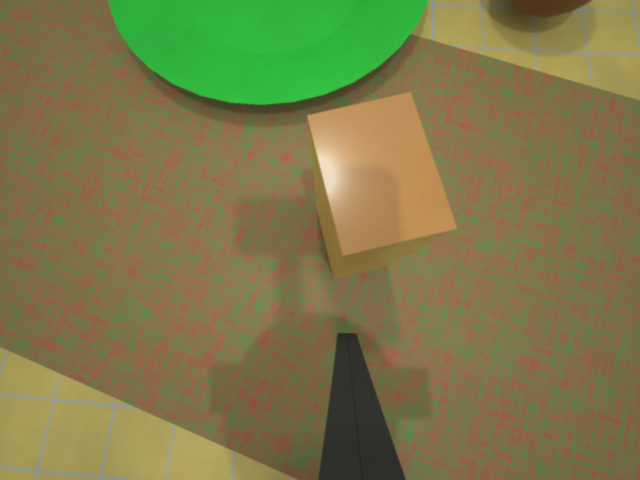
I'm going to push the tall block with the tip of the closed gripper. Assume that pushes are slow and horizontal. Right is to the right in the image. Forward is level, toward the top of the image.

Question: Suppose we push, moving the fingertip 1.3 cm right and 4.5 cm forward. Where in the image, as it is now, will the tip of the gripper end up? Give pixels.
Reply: (369, 247)

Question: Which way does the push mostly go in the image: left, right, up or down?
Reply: up

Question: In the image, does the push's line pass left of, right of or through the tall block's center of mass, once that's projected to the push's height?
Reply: Right of it

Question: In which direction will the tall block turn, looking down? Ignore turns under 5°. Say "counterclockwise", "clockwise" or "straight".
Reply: counterclockwise

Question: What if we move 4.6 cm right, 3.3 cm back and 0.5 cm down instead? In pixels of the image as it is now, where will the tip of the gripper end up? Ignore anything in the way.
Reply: (444, 410)

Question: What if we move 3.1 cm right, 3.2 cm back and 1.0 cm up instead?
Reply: (423, 420)

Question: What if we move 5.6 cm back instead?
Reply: (348, 470)

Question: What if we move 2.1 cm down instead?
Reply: (343, 333)

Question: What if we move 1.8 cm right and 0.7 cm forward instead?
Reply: (383, 324)

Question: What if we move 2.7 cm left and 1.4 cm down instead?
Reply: (293, 334)

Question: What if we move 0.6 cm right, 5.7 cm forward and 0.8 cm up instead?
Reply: (356, 220)
